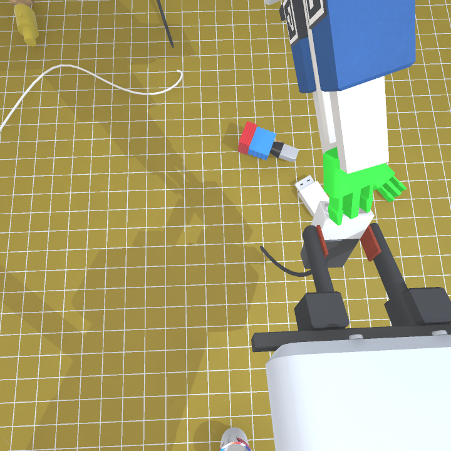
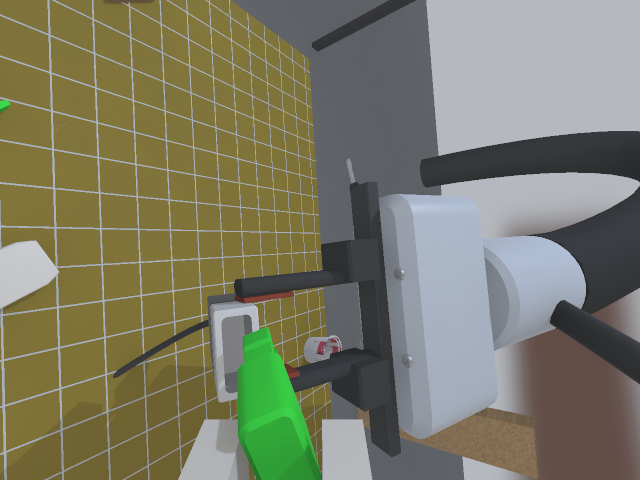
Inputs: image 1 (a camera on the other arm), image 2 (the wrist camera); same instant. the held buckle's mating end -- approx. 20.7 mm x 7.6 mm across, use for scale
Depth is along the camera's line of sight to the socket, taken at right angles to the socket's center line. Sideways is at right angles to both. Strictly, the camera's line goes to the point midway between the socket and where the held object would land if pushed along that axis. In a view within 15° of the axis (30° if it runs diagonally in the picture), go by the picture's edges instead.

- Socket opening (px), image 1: (346, 208)
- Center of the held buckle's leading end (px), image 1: (349, 214)
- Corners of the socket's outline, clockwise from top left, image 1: (323, 203), (362, 201), (369, 213), (328, 214)
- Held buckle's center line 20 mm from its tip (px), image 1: (351, 182)
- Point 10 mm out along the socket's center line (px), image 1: (353, 194)
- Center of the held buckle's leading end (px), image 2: (265, 358)
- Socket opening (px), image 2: (238, 353)
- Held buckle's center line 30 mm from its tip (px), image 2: (279, 436)
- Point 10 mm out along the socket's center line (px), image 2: (243, 362)
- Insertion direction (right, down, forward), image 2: [-0.37, 0.07, 0.93]
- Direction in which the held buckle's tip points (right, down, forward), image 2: [-0.26, -0.19, 0.95]
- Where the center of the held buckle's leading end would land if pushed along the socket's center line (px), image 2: (264, 355)
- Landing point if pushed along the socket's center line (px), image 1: (347, 218)
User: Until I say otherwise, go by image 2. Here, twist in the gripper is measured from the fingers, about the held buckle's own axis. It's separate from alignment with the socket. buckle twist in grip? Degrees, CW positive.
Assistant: -17°
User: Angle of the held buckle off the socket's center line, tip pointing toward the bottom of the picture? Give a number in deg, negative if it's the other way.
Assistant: -15
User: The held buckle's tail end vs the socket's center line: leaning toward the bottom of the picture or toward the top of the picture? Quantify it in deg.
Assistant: Down, 15°
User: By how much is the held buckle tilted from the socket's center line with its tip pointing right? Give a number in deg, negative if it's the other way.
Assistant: +6
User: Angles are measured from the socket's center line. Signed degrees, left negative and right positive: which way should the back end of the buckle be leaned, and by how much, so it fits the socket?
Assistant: +6°
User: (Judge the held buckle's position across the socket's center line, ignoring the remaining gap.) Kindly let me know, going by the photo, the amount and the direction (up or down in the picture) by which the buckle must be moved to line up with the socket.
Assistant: Up, 1.5 mm
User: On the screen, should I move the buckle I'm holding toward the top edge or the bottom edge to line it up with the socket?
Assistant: top
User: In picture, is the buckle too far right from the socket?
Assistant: Yes
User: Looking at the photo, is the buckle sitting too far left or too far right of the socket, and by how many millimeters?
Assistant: Too far right, 7.6 mm
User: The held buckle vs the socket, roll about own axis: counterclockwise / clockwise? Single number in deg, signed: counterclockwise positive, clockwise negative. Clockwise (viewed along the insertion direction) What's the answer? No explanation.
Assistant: +17
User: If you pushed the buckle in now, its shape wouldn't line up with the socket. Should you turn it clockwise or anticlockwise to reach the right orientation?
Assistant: Turn it clockwise.
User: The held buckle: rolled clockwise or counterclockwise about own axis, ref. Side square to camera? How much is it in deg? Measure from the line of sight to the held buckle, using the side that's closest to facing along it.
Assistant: Counterclockwise, 10°
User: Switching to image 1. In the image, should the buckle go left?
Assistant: Yes
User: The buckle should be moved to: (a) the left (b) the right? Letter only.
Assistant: a
